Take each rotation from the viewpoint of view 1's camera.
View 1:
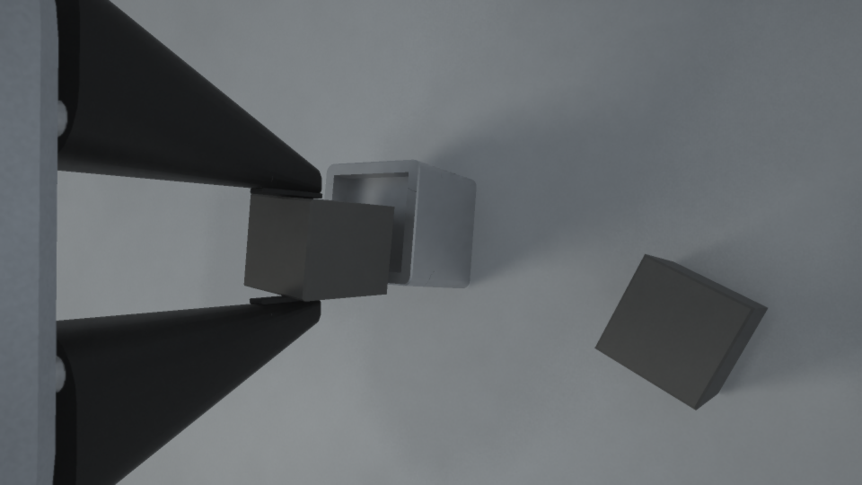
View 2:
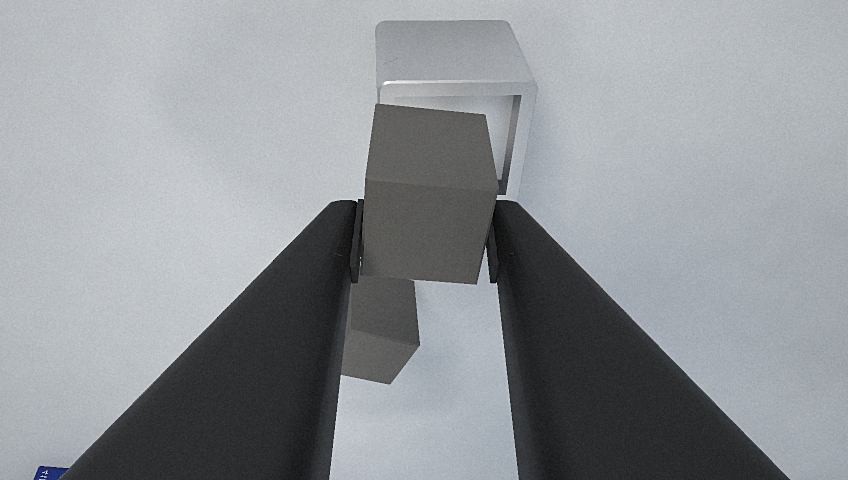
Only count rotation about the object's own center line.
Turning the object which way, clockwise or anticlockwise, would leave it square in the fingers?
Anticlockwise

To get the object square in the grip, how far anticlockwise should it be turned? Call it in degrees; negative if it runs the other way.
6
